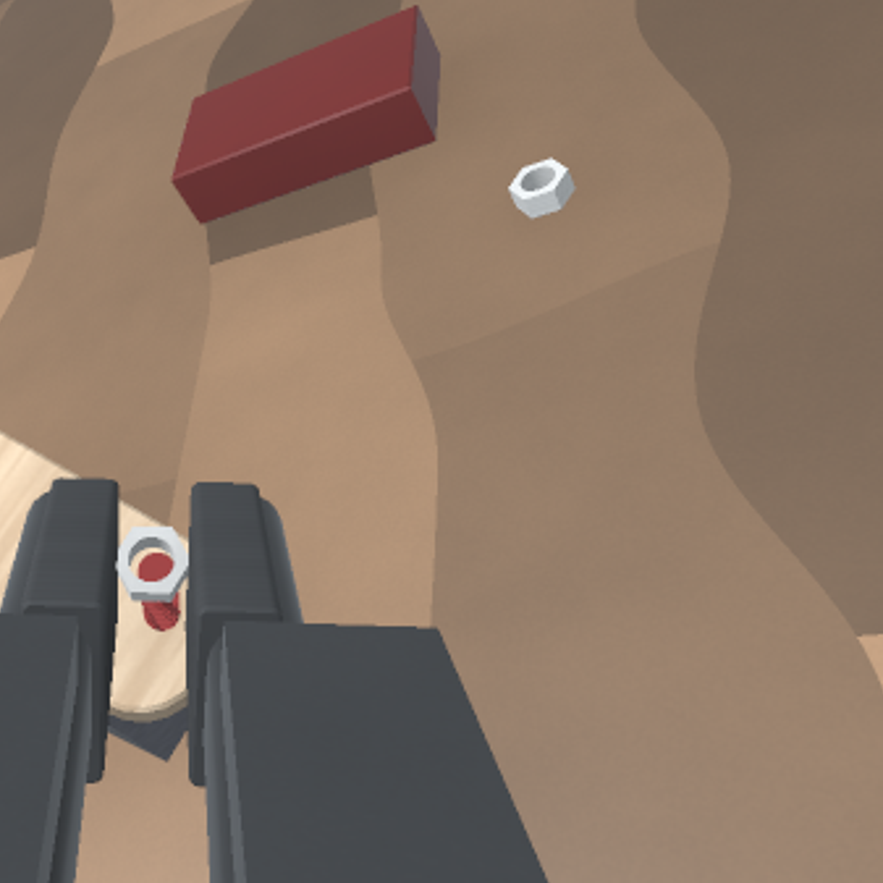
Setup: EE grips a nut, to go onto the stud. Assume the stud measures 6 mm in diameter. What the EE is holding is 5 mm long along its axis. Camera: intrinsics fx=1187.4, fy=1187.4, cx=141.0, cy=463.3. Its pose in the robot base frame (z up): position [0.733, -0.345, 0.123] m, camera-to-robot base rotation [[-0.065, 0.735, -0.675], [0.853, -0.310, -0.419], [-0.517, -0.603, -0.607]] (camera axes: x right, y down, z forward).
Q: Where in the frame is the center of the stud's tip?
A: x=157, y=570

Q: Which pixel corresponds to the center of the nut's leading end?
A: x=152, y=569

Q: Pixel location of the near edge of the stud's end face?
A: x=159, y=589

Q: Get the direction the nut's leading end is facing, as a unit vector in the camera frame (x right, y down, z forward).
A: [0.04, 0.36, 0.93]

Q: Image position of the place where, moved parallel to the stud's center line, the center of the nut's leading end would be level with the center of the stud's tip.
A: x=153, y=574

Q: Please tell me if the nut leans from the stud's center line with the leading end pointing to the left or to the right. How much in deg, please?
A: 0 deg

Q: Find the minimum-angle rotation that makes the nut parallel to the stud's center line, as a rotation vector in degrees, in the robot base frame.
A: [0, -3, 1]

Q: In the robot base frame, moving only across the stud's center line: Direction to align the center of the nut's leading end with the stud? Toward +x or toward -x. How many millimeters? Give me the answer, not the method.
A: -x, 0.5 mm

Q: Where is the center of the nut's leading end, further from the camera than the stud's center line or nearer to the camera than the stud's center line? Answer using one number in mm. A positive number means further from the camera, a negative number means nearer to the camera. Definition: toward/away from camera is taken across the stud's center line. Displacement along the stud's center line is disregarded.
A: -0.4

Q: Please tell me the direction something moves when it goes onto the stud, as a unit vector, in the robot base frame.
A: [-0.32, -0.47, -0.82]

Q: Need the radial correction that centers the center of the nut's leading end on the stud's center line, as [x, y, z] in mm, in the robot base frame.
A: [-0.5, 0.6, -0.1]
